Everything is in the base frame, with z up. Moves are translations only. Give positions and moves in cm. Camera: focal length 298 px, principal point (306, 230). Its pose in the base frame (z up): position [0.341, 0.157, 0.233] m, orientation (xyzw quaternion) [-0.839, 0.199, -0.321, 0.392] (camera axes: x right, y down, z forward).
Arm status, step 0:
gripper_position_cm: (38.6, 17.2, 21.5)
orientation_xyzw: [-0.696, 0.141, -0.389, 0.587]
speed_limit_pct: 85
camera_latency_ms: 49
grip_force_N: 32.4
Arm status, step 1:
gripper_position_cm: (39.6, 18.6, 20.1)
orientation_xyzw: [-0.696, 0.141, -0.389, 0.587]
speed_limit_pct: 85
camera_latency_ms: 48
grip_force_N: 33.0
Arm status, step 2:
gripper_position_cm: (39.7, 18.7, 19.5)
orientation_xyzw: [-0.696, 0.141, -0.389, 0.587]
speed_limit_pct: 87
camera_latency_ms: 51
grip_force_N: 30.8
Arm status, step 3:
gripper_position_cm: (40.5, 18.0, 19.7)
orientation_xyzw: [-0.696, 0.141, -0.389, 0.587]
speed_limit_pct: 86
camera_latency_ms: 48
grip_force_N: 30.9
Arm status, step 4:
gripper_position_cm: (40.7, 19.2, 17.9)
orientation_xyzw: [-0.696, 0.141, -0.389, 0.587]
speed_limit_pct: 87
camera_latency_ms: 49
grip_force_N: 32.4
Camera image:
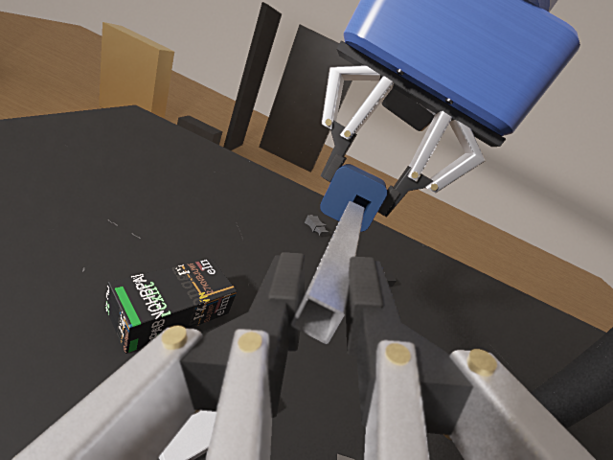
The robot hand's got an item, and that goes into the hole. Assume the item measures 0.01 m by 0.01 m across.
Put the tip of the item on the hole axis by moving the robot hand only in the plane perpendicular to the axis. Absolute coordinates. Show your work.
Now at (40.7, 19.2, 17.9)
Move by (0.2, -0.2, 0.0)
x: 40.7 + 0.2 = 40.9
y: 19.2 - 0.2 = 19.0
z: 17.9 + 0.0 = 17.9
So: (40.9, 19.0, 17.9)

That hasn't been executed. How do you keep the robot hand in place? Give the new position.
(40.7, 19.2, 17.9)
